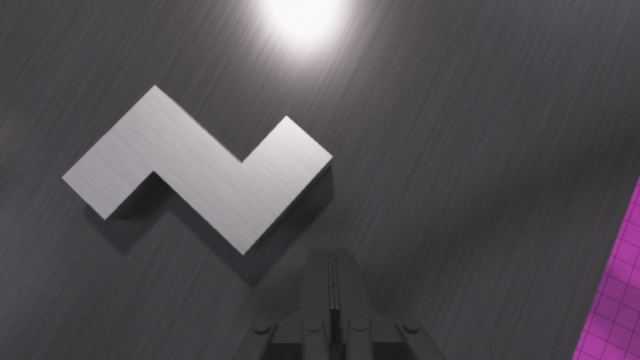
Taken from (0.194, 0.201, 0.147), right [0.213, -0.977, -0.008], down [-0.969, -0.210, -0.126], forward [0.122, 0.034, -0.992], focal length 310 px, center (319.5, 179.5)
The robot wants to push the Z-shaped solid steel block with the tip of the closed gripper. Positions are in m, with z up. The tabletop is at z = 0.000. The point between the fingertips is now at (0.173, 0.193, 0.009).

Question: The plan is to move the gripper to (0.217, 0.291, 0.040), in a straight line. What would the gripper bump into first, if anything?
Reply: The Z-shaped solid steel block
